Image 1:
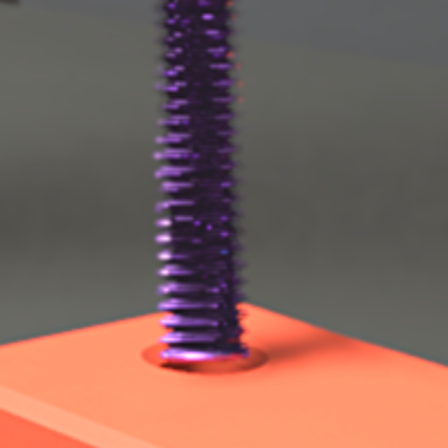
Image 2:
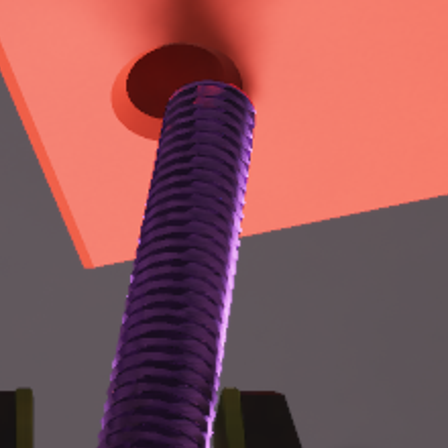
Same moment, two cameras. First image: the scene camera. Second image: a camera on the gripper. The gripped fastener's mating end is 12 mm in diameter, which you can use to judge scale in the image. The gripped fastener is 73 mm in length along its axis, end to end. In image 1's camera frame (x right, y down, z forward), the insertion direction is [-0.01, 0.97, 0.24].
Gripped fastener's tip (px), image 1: (204, 358)
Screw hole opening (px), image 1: (204, 356)
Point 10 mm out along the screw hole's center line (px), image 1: (207, 281)
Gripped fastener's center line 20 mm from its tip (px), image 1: (201, 201)
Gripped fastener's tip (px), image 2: (210, 113)
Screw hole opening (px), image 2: (176, 94)
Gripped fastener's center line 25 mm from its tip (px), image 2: (185, 256)
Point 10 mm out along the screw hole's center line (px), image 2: (181, 151)
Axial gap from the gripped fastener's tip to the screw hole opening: 1.2 mm
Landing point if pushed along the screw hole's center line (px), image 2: (209, 106)
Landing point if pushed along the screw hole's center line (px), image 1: (204, 367)
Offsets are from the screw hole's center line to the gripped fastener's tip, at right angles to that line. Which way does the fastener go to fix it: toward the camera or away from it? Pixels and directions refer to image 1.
Away from the camera, 5.0 mm.
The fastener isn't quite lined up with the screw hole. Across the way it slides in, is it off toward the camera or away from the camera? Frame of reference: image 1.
toward
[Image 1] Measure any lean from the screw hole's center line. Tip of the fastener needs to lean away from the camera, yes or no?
Yes
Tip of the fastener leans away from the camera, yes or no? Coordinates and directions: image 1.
No
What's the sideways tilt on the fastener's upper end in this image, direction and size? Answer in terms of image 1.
Left, 3°
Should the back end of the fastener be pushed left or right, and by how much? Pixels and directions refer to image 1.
Right, 3°
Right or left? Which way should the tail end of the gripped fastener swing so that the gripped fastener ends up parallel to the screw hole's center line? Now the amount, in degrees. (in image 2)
11° right
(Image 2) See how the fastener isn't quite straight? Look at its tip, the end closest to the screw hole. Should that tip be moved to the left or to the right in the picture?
Left
